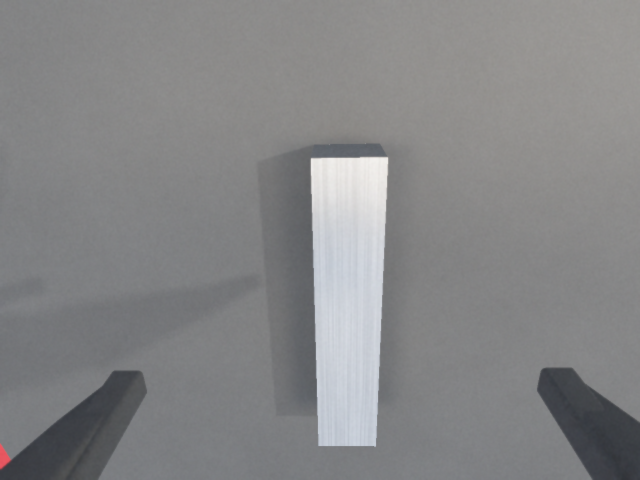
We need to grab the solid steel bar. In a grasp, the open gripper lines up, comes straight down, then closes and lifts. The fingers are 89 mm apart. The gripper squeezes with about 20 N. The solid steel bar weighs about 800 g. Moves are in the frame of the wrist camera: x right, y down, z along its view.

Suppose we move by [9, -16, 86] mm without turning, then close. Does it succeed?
Yes.

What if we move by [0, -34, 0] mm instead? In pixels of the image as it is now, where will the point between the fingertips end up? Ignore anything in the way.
[338, 230]

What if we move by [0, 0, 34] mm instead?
[333, 343]

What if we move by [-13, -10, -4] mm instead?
[280, 338]

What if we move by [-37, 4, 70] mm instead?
[235, 331]

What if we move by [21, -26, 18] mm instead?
[413, 263]

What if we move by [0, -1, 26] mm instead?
[334, 346]

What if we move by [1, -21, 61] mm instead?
[332, 269]
